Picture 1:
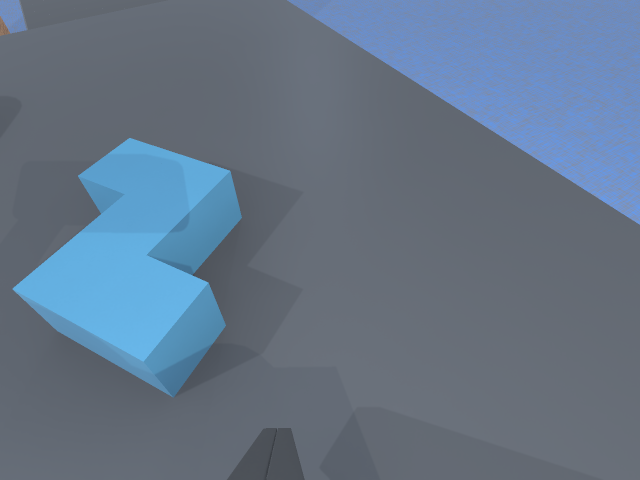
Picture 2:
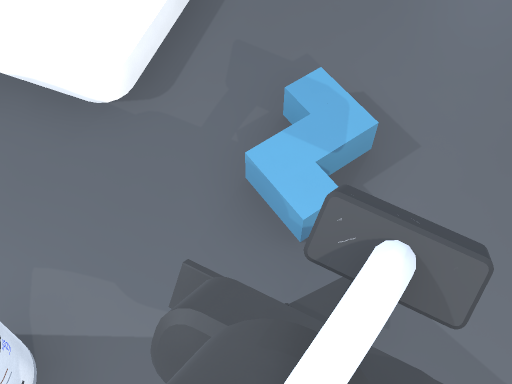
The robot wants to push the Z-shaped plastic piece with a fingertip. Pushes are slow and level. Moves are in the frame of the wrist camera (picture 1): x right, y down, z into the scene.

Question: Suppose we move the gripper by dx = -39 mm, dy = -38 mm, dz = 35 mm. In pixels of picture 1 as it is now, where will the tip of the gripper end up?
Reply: (173, 289)

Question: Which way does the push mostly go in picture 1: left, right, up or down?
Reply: up

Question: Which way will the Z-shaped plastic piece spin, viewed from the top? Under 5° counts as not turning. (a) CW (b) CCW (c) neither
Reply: c
